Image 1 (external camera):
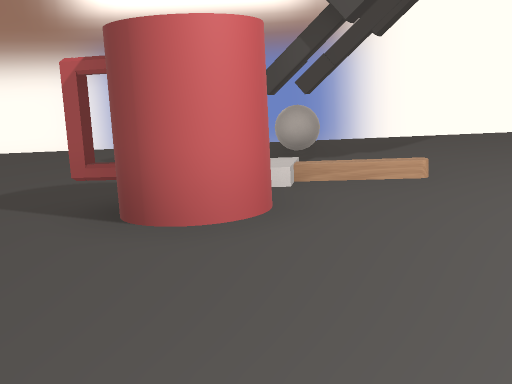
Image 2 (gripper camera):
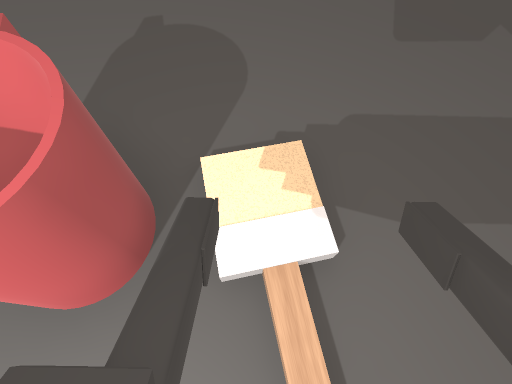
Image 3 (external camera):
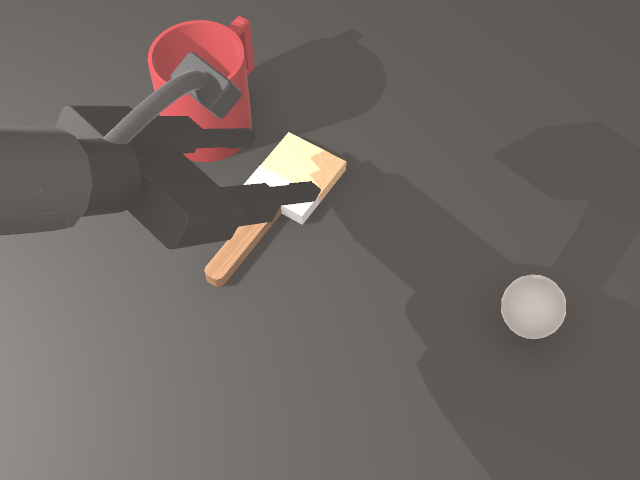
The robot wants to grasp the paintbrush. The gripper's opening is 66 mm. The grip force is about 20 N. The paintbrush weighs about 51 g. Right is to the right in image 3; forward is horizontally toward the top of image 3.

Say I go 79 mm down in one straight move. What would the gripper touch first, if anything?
The paintbrush
